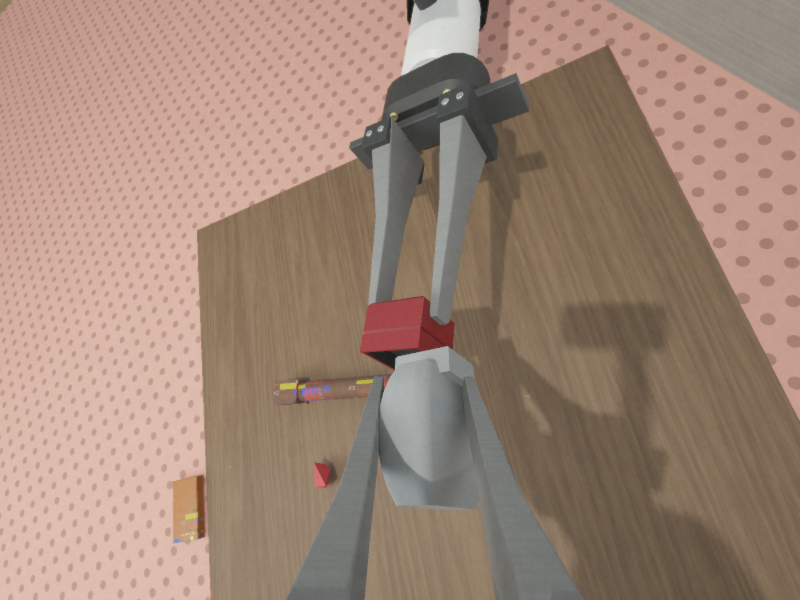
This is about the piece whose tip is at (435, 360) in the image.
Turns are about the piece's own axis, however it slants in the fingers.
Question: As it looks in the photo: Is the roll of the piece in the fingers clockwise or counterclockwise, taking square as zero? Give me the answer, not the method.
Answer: Counterclockwise
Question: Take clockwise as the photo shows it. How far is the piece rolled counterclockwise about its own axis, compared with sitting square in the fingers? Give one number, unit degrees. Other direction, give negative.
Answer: 30
